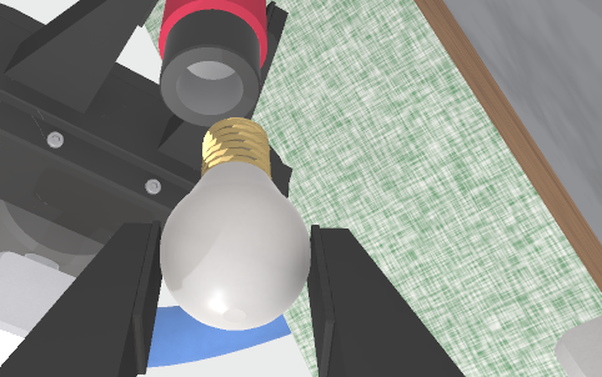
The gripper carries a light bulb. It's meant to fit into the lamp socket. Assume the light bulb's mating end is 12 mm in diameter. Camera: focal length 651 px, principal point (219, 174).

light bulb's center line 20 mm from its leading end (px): (235, 224)
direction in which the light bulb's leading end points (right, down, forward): [0.03, -0.68, 0.73]
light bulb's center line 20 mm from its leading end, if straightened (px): (234, 226)
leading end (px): (236, 141)
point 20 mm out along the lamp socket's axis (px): (204, 159)
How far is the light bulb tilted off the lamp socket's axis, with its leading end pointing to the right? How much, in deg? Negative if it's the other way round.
-0.4
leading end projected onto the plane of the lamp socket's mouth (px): (237, 91)
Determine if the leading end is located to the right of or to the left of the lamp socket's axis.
right
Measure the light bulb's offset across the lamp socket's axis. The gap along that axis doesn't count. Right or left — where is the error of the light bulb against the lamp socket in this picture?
Right
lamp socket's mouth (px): (209, 89)
